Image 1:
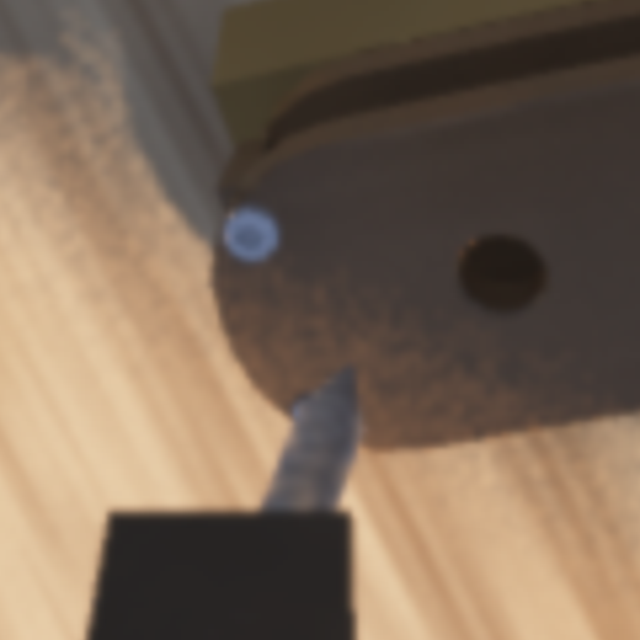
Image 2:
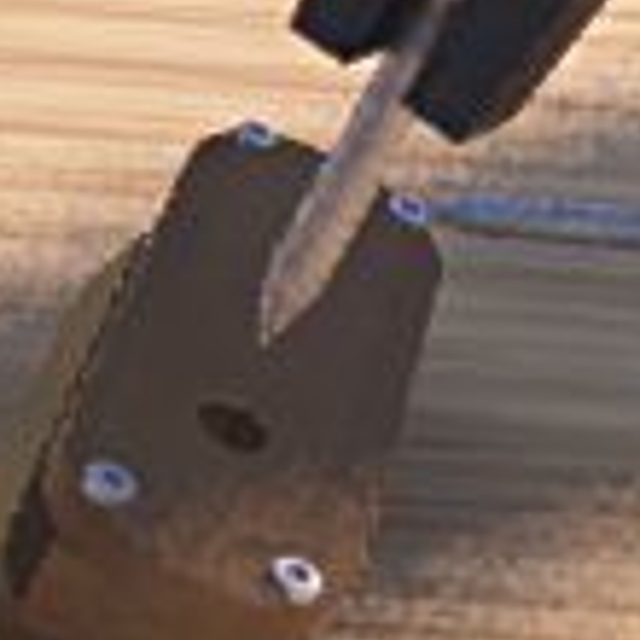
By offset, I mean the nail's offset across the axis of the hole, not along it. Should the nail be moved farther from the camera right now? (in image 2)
Yes
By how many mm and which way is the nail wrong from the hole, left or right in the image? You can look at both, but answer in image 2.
2 mm left
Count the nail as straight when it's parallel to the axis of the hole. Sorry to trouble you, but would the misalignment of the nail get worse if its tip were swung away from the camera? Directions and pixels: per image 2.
Yes
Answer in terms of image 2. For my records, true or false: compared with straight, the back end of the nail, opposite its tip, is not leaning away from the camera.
True
